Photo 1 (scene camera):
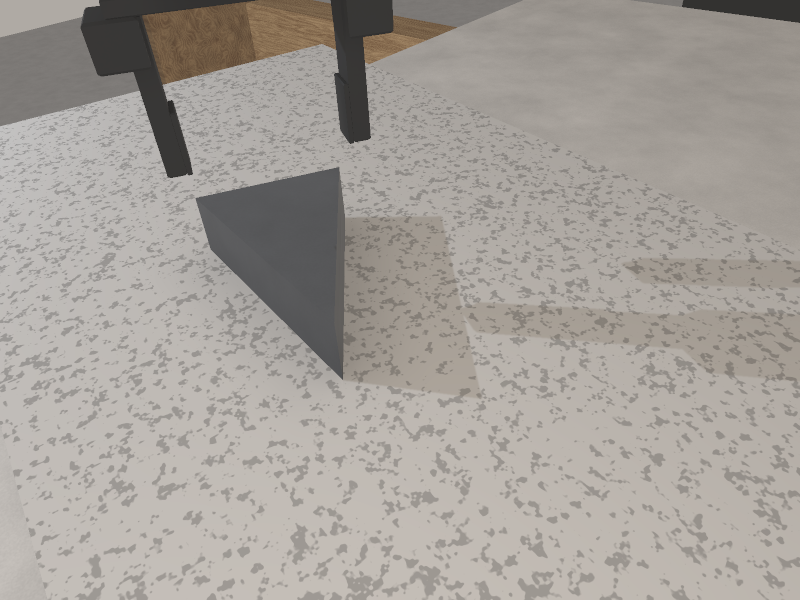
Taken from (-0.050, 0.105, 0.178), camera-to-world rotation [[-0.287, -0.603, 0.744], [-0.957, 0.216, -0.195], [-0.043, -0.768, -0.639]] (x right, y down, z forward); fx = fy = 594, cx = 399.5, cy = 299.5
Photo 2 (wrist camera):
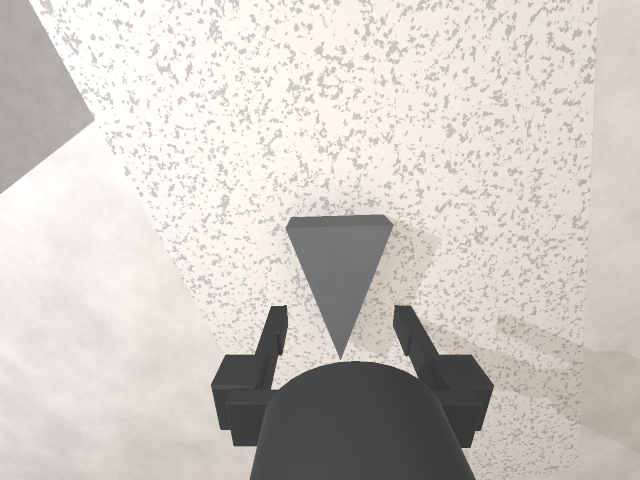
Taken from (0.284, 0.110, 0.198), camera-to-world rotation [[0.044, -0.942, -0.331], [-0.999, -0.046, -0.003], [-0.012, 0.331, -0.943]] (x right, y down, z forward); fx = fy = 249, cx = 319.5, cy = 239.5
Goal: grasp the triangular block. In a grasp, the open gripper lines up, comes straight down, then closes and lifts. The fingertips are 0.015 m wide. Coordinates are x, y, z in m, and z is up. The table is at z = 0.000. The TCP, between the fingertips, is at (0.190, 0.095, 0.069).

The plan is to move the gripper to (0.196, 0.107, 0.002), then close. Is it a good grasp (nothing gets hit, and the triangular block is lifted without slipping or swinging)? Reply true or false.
false
